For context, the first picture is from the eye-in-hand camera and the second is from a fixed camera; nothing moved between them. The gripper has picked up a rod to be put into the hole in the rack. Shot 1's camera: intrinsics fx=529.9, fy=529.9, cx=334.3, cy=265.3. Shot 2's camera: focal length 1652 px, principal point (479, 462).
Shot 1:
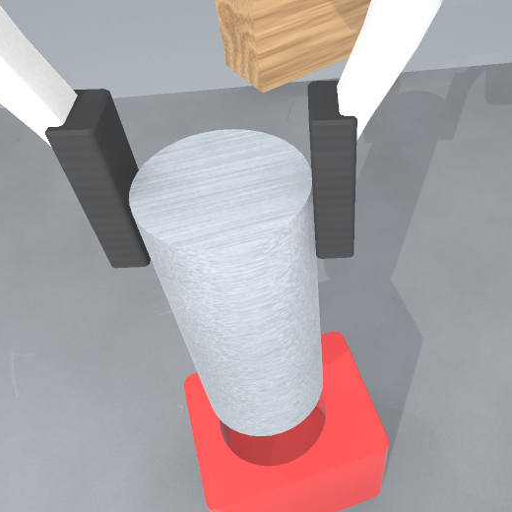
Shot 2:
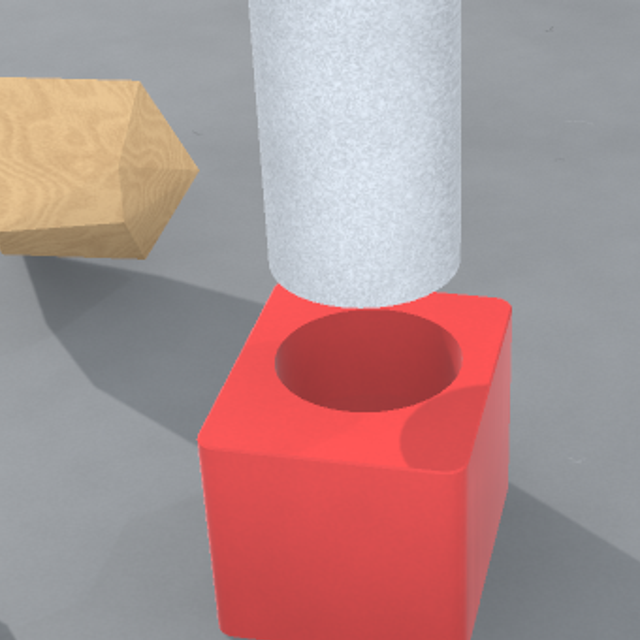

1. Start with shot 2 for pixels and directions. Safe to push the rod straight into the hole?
Yes. It's lined up and straight, so push it straight in.
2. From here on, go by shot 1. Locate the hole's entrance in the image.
(273, 412)
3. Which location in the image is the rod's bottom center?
(265, 381)
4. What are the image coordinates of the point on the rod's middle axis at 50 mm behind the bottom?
(239, 259)
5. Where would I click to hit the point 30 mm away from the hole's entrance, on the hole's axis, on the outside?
(261, 361)
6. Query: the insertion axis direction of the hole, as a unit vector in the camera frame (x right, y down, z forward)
[0.01, 0.65, 0.76]
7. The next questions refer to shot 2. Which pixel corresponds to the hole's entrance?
(368, 358)
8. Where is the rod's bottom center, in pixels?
(365, 258)
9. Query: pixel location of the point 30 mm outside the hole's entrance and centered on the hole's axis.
(362, 200)
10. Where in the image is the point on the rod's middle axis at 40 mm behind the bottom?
(356, 22)
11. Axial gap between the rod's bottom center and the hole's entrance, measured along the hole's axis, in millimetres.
19.5 mm
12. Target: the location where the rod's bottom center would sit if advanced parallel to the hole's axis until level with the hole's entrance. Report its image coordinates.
(368, 358)
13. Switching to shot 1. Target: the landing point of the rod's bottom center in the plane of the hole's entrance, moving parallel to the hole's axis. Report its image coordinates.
(273, 412)
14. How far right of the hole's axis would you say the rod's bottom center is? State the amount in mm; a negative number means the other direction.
0.0
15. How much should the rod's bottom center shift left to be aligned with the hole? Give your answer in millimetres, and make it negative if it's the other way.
0.0
